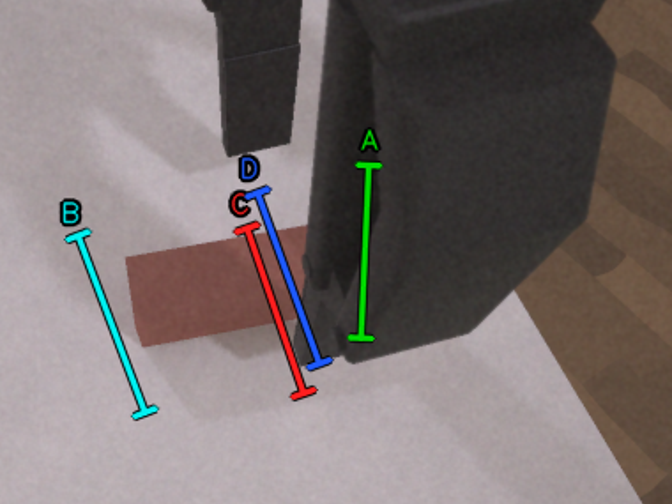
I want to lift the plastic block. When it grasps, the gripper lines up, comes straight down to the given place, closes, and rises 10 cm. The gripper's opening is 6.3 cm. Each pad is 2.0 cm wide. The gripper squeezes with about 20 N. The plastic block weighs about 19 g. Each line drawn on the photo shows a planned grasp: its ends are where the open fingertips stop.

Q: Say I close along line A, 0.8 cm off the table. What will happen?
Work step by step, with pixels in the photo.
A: Open fingertips: [361, 338] and [368, 165]
Way in: clear.
The fingers overlap it by 0.6 cm from their tips.
They meet a corner or a slope.
That's too steep for friction to hold.
Answer: It slips out as the fingers close.
